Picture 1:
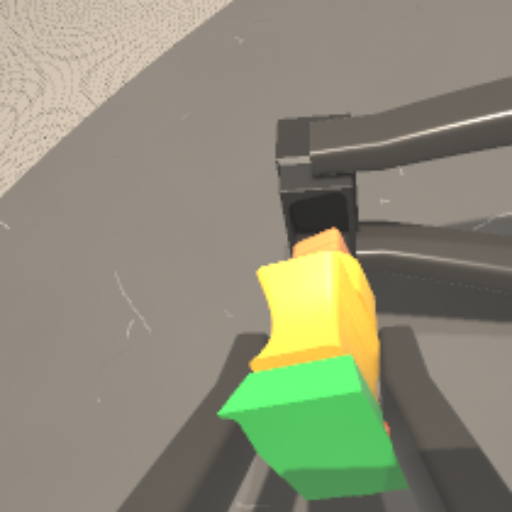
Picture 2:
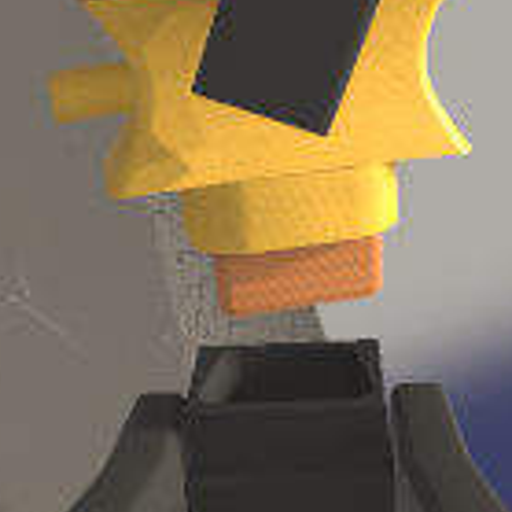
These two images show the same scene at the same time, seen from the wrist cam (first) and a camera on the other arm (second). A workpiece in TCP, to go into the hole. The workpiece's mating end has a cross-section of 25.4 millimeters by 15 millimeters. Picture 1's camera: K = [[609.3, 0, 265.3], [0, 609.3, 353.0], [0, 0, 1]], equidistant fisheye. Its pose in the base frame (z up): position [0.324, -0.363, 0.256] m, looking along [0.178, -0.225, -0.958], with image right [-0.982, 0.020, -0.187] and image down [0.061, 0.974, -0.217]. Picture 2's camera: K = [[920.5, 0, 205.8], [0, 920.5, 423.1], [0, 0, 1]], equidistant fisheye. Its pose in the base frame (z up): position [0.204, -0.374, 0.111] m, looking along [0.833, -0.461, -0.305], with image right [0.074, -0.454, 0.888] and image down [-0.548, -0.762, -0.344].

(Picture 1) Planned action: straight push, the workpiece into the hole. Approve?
Not yet. Twist the workpiece 14 deg clockwise, as seen from its tail end. Shift the workpiece 0.19 cm to the left and 0.24 cm away from the viewer. Then push it straight in.
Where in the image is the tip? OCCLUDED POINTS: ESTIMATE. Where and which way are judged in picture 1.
(327, 260)
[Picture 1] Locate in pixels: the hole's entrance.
(320, 227)
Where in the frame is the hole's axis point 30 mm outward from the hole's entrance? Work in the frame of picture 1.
(321, 300)
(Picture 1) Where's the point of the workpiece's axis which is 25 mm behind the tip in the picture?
(328, 328)
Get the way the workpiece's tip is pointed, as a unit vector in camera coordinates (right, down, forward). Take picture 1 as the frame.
[0.05, -0.83, 0.55]
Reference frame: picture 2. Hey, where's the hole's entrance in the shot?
(286, 372)
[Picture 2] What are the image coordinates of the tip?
(293, 288)
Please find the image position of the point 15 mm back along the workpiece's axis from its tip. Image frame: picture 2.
(286, 198)
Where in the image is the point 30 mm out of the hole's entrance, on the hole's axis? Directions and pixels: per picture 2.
(272, 203)
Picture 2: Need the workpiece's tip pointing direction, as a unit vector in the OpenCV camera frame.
[0.11, 0.83, 0.54]
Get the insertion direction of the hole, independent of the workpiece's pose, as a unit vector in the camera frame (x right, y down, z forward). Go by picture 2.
[0.11, 0.83, 0.54]
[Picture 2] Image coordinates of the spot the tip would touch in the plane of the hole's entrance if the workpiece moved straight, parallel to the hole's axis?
(299, 378)
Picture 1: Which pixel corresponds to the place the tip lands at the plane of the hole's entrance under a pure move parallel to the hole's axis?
(326, 221)
